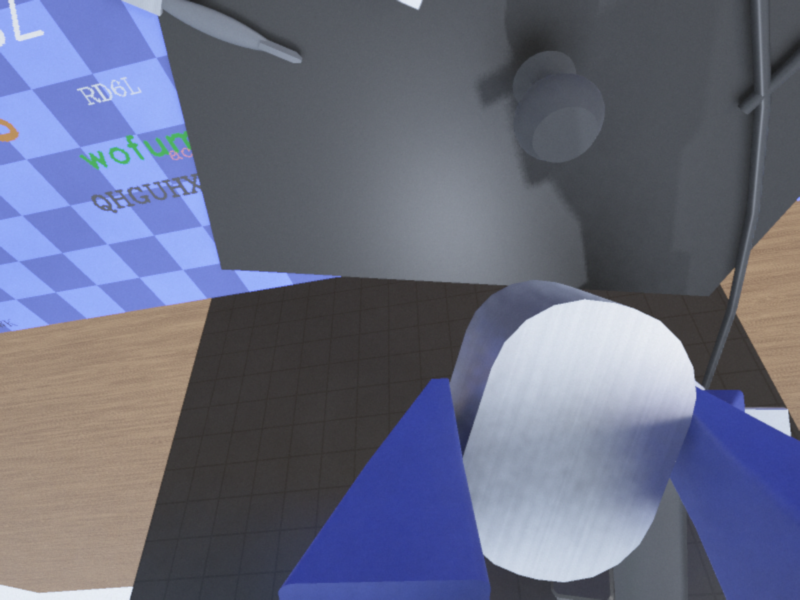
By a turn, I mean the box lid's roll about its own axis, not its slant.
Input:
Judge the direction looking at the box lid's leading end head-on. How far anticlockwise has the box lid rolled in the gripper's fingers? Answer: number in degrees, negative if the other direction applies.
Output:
+17
